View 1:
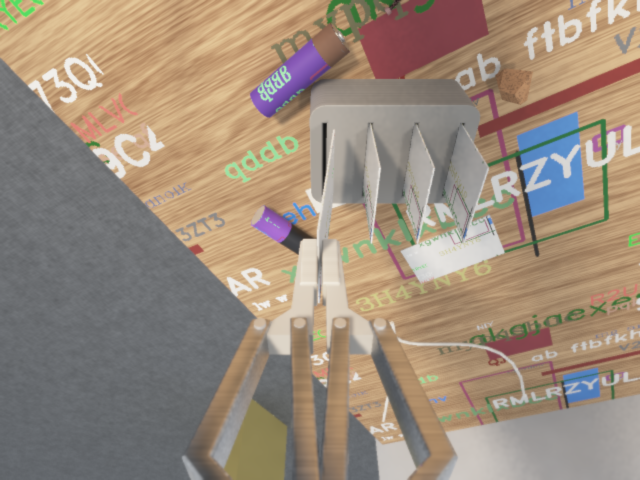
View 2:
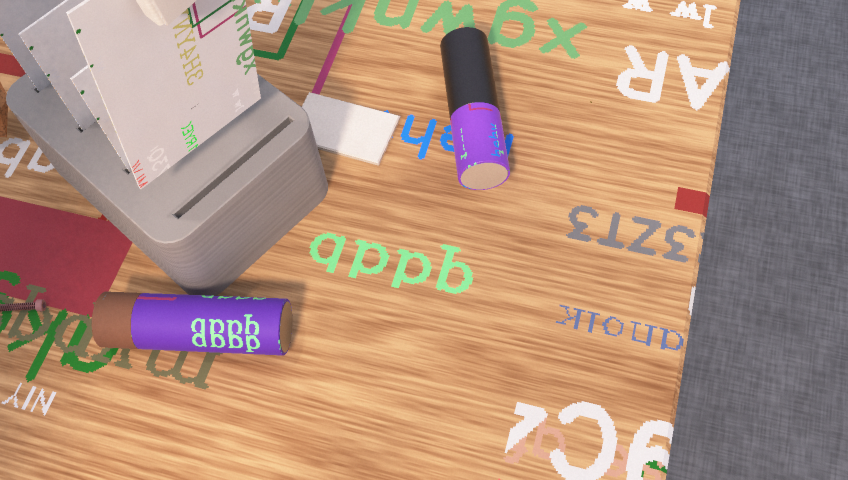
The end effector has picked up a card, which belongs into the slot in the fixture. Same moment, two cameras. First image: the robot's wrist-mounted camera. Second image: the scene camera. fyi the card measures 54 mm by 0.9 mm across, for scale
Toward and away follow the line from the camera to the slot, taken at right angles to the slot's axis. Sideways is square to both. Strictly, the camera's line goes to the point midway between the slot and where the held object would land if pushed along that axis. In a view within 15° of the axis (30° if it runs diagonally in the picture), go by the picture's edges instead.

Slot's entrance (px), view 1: (324, 162)
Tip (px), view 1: (333, 167)
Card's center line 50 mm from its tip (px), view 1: (325, 220)
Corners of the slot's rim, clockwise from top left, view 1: (322, 123), (326, 123), (326, 196), (322, 196)
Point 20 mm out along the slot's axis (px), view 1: (324, 178)
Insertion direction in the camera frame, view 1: [0.00, -0.66, 0.75]
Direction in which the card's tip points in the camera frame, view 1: [0.11, -0.71, 0.70]
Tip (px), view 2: (202, 142)
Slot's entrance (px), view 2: (234, 165)
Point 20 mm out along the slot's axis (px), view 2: (220, 132)
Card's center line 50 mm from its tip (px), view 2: (176, 47)
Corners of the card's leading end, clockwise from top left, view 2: (142, 185), (256, 99), (258, 100), (144, 187)
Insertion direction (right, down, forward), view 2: [0.06, 0.49, 0.87]
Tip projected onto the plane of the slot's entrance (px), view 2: (213, 166)
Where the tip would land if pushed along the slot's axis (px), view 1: (332, 155)

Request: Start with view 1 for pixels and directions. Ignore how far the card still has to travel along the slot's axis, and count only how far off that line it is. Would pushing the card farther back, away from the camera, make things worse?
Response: No

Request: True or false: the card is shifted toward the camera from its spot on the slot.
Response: True

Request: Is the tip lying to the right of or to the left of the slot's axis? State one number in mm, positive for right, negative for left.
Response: 5.6

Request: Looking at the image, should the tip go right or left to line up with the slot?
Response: Left

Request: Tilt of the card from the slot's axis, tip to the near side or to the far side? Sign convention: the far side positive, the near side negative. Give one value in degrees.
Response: -4

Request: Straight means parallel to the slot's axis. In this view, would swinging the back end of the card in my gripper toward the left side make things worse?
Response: Yes

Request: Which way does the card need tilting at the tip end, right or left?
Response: Left
